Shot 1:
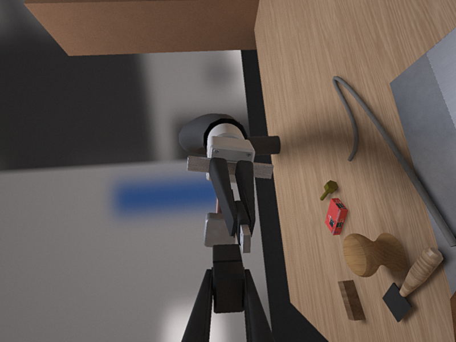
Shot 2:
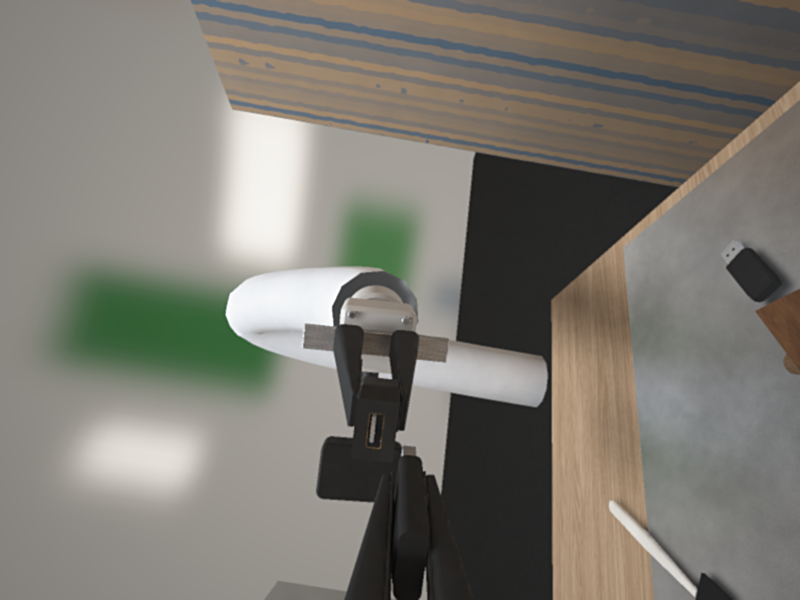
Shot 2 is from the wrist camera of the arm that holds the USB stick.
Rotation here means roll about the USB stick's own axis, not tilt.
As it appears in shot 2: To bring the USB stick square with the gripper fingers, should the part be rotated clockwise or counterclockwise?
Counterclockwise
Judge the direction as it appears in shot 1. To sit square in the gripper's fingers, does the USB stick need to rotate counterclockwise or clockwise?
Clockwise
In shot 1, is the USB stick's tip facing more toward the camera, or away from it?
Toward
